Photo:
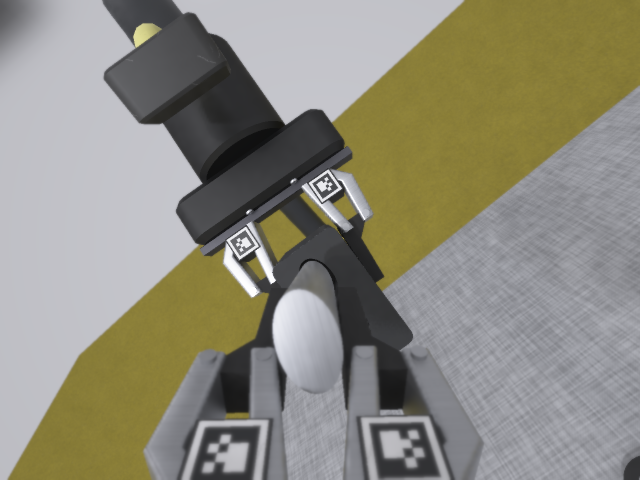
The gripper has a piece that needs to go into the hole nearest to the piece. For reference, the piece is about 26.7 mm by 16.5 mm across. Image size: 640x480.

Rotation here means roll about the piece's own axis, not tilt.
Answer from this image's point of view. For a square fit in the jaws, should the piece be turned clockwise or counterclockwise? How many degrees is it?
15 deg clockwise

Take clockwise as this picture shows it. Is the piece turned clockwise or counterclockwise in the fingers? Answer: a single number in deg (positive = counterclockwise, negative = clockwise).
15

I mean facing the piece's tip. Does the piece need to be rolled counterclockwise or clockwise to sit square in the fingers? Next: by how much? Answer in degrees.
15 deg counterclockwise
